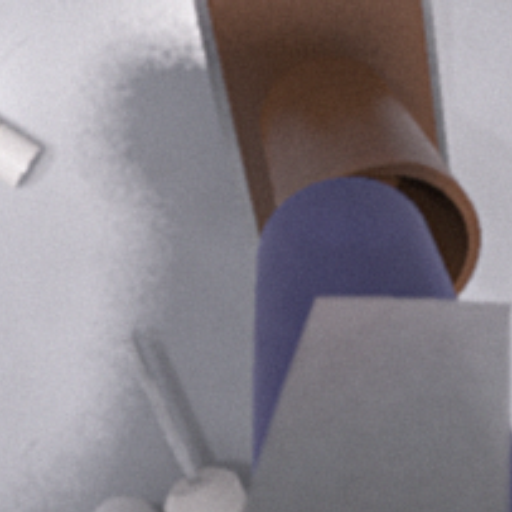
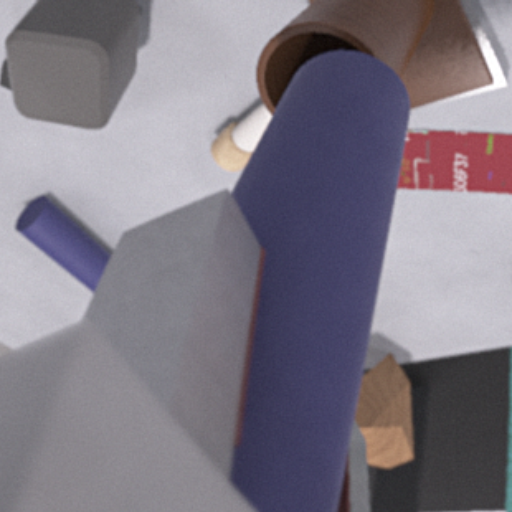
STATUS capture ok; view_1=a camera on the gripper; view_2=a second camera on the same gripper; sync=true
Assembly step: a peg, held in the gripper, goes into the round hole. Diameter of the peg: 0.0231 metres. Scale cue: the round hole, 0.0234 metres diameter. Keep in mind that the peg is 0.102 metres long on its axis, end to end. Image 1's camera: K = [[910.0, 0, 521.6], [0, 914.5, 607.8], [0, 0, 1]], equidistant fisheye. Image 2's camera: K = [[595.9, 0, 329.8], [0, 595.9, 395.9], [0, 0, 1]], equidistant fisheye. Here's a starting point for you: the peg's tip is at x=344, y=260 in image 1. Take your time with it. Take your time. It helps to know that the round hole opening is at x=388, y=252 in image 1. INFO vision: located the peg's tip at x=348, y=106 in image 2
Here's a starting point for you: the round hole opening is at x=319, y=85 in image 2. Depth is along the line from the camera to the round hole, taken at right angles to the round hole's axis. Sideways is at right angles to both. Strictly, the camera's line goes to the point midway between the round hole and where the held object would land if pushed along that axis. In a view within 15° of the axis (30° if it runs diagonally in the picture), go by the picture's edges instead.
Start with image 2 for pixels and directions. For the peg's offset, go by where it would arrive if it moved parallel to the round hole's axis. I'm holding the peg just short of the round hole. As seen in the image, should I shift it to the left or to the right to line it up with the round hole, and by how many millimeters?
To the left, 6.9 mm
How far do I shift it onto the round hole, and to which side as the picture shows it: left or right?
6.9 mm to the left
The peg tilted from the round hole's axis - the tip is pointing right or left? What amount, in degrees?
left, 6°
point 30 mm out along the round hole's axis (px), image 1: x=437, y=361
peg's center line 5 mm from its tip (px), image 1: x=347, y=274
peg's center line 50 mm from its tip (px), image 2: x=284, y=291
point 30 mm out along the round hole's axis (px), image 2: x=265, y=157
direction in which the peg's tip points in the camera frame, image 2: [0.18, -0.81, 0.56]
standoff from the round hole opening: 7.5 mm
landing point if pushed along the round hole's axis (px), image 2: x=358, y=90
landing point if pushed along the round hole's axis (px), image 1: x=336, y=238
